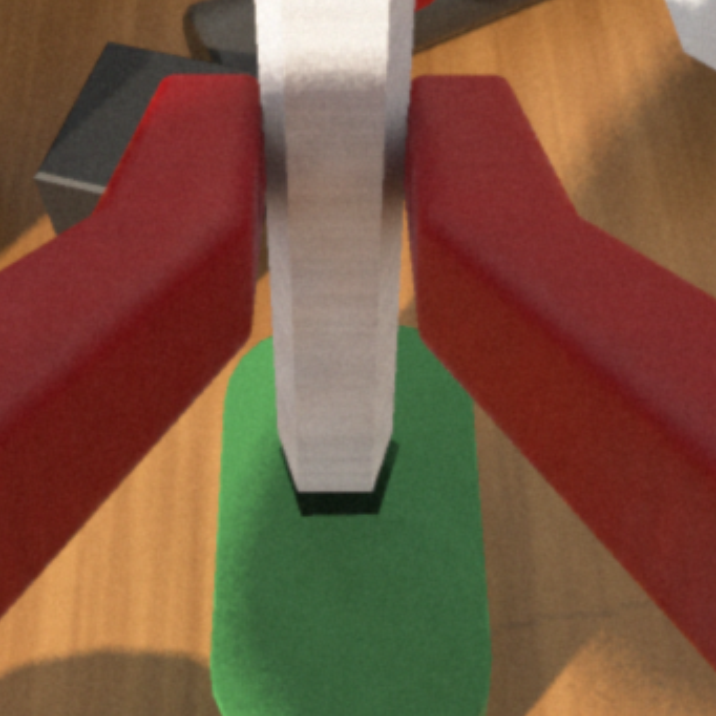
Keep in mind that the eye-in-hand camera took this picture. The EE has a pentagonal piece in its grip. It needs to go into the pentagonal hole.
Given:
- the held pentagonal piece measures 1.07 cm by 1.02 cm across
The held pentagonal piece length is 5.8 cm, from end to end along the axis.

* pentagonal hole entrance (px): [339, 464]
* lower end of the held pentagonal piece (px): [335, 447]
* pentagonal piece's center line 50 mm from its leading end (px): [335, 35]
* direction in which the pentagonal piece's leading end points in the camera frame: [0.00, 0.73, 0.69]
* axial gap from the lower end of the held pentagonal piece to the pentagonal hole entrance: 8 mm
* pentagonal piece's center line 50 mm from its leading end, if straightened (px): [295, 112]
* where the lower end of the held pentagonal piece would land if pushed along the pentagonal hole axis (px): [339, 483]
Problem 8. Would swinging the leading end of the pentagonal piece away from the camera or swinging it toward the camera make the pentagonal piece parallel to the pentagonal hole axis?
away
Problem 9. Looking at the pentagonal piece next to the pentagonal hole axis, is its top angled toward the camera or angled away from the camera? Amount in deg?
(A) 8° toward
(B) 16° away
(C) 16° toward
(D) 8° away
D
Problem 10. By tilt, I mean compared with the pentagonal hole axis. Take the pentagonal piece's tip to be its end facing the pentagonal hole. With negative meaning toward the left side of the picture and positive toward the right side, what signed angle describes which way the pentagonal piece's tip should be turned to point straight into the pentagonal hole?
+4°
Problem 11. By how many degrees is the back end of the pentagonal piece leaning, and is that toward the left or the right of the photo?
4°, toward the right.
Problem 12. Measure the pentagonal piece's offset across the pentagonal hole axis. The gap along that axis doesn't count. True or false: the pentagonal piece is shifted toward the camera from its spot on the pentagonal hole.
True
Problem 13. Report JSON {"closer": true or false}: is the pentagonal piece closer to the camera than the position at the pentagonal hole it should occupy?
{"closer": true}
